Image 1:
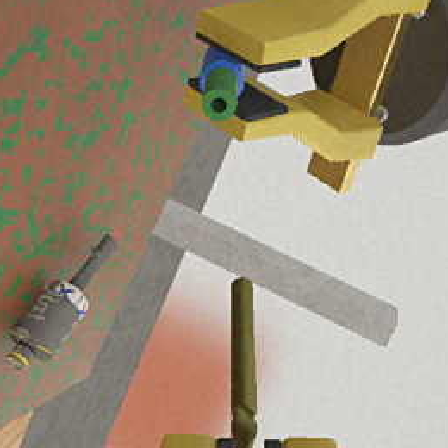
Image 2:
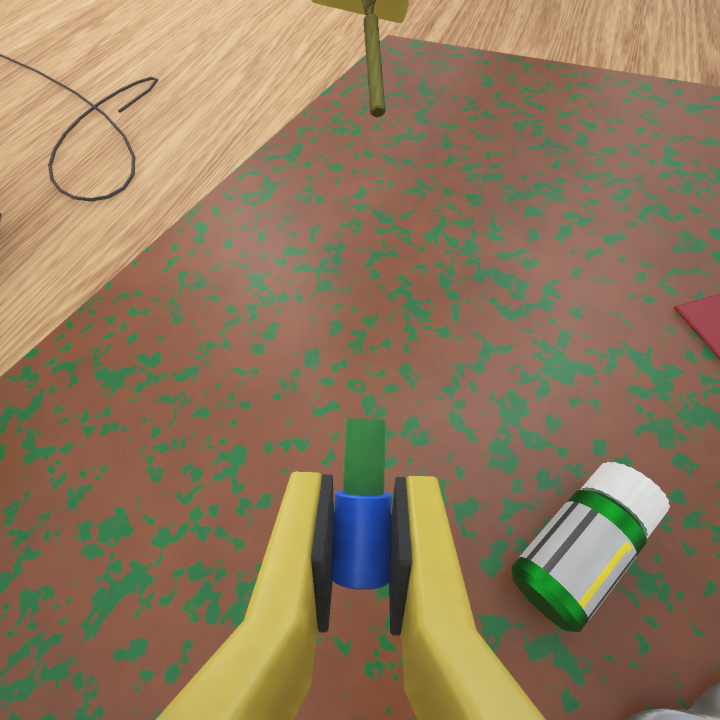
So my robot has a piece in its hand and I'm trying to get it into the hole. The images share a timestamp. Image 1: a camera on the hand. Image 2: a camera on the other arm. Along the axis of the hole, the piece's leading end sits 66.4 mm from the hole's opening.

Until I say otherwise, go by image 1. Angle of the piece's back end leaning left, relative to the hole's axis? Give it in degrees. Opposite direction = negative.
-2
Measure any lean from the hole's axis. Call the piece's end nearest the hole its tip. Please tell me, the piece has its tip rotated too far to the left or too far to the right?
Too far to the left.
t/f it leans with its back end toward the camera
false
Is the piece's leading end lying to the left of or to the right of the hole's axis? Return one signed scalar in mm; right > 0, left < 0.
6.6
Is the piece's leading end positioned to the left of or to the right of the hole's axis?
Right
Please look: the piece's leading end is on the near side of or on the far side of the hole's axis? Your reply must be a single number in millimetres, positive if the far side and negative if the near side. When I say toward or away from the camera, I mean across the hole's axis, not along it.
0.3
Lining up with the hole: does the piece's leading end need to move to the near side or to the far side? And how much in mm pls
Near side, 0.3 mm
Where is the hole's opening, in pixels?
(218, 105)
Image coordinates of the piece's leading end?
(241, 283)
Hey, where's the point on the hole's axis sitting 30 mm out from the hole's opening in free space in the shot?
(211, 166)
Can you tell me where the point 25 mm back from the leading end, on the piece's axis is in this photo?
(244, 423)
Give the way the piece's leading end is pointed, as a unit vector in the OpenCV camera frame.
[0.01, -0.64, 0.76]
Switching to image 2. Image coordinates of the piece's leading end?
(377, 112)
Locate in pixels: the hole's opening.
(365, 419)
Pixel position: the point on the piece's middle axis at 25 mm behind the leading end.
(370, 14)
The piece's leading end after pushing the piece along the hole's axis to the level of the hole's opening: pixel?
(369, 418)
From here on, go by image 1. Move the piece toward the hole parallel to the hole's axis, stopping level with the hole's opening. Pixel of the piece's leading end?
(247, 108)
